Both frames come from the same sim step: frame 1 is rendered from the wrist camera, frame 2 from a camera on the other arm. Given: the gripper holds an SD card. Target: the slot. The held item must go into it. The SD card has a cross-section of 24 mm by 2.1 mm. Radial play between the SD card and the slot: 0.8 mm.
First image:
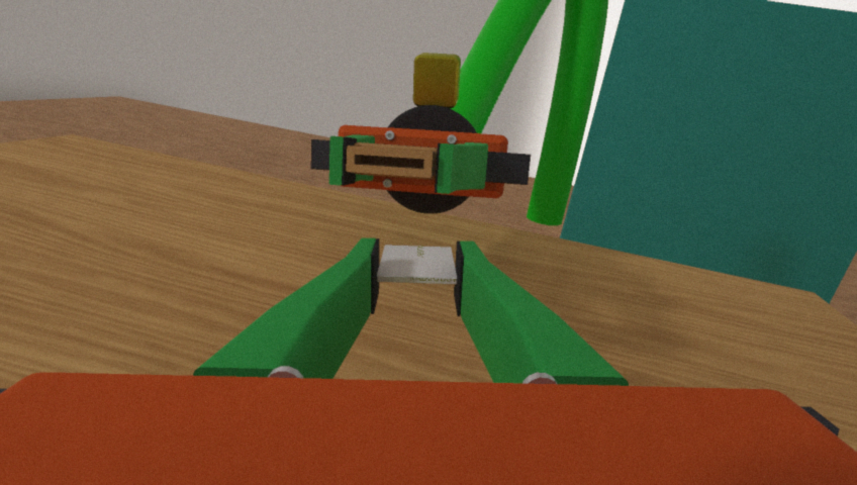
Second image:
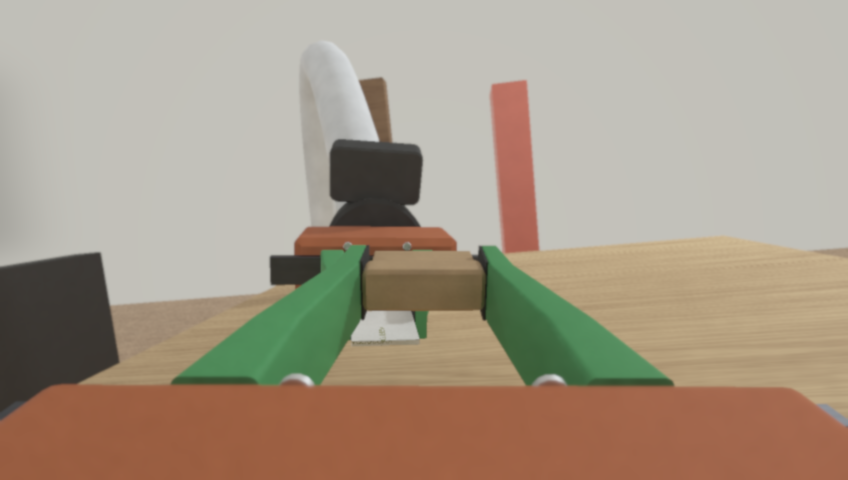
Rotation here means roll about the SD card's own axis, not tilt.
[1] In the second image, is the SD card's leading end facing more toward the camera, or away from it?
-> toward
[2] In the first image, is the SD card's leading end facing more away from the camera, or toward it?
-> away
